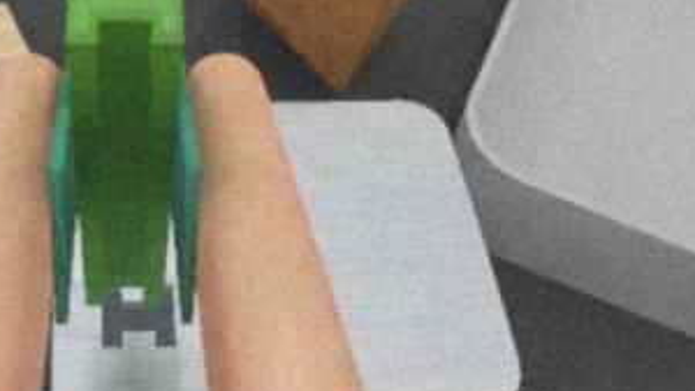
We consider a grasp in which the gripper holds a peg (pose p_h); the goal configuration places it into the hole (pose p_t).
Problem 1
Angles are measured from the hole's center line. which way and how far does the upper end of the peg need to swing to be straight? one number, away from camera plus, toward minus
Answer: +6°
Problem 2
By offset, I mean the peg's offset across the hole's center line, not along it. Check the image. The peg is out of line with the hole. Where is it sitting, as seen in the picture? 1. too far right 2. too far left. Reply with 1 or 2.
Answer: 2
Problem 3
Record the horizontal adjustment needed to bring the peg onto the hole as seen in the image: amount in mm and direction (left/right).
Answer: 2.9 mm right
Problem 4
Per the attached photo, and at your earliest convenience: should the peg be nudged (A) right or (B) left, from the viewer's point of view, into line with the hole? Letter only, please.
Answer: A
